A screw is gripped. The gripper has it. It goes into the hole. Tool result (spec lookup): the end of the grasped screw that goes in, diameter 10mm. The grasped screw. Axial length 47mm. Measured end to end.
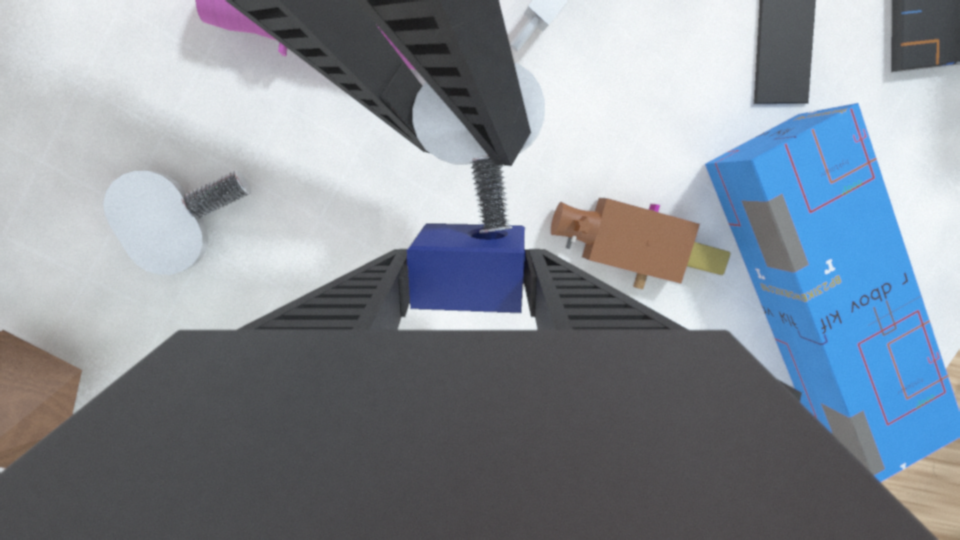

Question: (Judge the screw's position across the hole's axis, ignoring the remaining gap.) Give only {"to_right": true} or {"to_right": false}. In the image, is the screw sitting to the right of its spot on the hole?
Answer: {"to_right": true}
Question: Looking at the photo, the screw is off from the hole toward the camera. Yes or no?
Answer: Yes
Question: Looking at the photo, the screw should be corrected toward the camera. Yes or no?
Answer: No
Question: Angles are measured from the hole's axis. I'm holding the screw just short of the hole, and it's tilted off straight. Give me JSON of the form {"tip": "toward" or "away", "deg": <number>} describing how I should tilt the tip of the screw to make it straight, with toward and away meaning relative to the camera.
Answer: {"tip": "away", "deg": 17}
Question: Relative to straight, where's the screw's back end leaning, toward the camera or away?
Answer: It's leaning away from the camera.
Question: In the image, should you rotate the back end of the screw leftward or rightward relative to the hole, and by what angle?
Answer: Rightward, 8°
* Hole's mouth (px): (487, 233)
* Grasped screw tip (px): (496, 231)
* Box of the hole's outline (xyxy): [470, 228, 505, 238]
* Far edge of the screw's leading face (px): (496, 230)
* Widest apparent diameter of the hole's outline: 35 px
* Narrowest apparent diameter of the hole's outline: 10 px
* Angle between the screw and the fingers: 55°
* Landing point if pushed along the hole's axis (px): (496, 236)
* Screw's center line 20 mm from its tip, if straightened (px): (496, 162)
